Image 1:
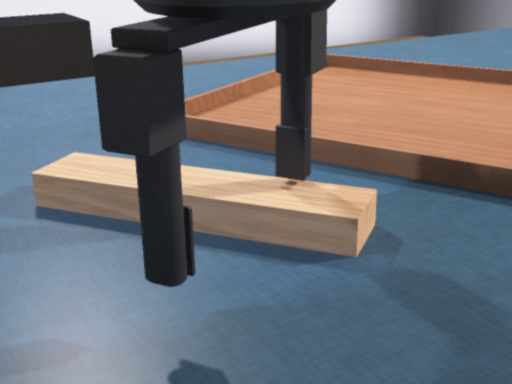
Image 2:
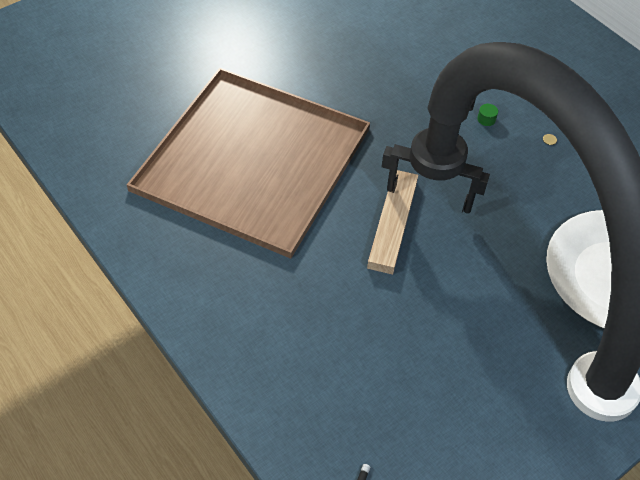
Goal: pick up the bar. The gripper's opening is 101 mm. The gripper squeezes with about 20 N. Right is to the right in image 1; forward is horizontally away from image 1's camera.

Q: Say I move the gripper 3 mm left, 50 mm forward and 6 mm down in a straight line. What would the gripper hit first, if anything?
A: Nothing
